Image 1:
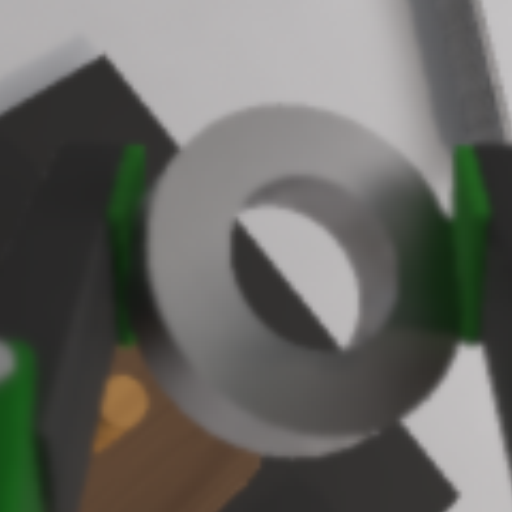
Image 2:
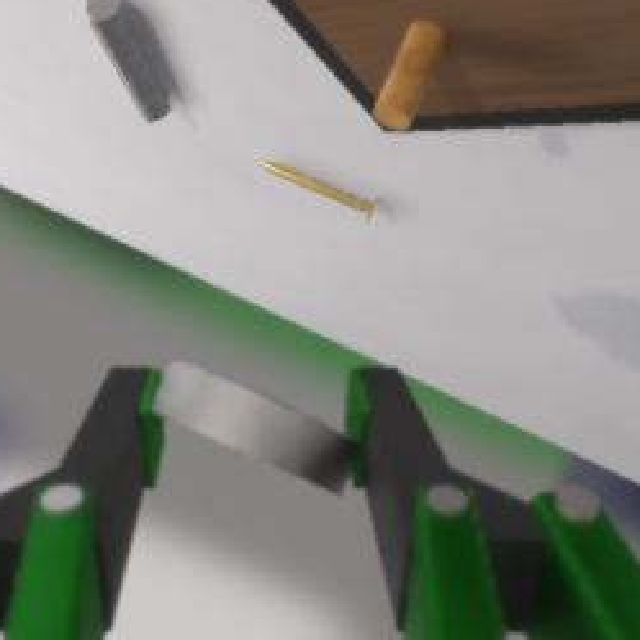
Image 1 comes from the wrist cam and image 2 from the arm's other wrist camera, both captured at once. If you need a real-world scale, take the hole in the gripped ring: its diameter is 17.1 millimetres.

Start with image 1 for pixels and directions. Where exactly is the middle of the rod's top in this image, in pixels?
(122, 401)
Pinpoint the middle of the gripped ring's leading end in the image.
(280, 288)
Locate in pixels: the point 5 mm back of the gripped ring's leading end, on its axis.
(301, 272)
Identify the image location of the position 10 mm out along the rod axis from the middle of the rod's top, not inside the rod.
(145, 381)
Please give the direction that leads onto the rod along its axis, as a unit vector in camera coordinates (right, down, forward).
[-0.41, 0.45, 0.79]
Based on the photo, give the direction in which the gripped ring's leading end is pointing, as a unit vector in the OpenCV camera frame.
[-0.41, 0.45, 0.79]
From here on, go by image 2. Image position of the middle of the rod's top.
(391, 117)
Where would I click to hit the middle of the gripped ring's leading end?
(265, 404)
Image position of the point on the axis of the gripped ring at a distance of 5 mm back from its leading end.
(252, 434)
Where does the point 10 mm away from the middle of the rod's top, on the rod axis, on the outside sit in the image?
(369, 167)
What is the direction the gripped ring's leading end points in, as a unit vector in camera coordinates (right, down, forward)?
[0.41, -0.90, 0.16]
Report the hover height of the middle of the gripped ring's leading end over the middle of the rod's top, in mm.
54.1 mm
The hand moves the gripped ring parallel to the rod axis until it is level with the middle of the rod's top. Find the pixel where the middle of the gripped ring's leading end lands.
(394, 111)
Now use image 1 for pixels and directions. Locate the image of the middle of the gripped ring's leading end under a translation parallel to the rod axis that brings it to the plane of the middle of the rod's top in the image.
(120, 418)
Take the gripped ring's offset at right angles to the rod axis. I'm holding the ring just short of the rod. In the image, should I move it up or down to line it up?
up
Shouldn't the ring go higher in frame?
Yes
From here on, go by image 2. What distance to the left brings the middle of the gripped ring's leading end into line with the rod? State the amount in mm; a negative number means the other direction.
0.1
